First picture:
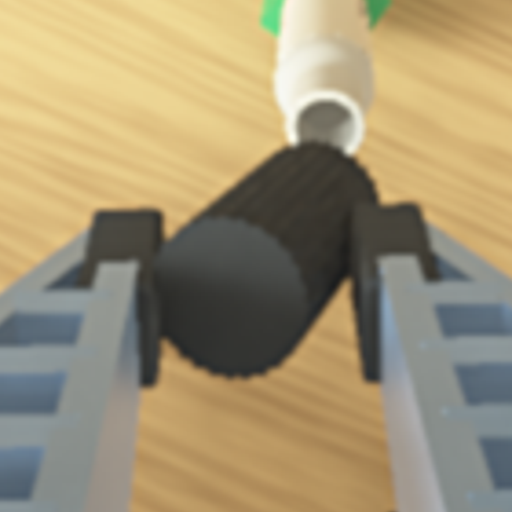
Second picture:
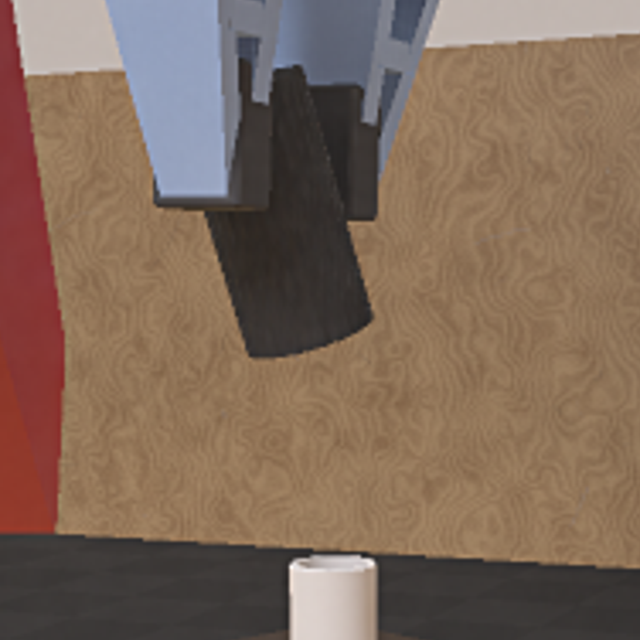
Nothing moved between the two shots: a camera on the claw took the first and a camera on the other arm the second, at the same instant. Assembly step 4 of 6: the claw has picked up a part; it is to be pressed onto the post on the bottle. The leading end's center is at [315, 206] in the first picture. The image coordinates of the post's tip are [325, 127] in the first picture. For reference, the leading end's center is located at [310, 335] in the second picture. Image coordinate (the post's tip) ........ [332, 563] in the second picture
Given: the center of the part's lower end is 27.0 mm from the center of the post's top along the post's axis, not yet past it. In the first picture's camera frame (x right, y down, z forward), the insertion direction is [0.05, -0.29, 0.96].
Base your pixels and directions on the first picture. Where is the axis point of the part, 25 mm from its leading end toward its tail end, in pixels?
[243, 282]

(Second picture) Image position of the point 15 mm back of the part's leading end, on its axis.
[273, 211]

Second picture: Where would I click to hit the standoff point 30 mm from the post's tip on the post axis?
[327, 309]

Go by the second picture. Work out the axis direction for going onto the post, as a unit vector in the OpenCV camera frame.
[0.03, 0.98, 0.19]

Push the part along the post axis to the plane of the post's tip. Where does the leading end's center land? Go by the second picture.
[315, 563]

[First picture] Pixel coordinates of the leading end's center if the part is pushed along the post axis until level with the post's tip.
[316, 116]

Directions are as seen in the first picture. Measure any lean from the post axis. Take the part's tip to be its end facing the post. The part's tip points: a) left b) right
b

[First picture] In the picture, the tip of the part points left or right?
right

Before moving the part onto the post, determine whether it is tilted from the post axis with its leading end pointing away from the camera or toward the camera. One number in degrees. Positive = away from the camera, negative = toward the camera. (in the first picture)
9

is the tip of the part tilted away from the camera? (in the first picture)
yes

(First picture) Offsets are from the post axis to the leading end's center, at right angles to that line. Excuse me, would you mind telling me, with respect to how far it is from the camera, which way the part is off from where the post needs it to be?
Too near the camera

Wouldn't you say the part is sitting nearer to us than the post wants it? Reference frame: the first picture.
Yes

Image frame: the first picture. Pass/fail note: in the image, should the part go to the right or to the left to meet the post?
To the right

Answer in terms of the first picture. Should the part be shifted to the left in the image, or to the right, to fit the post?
It should be shifted to the right.

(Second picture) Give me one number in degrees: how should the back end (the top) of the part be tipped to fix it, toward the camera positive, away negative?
-10°

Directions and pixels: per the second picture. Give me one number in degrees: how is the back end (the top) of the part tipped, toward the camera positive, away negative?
+10°
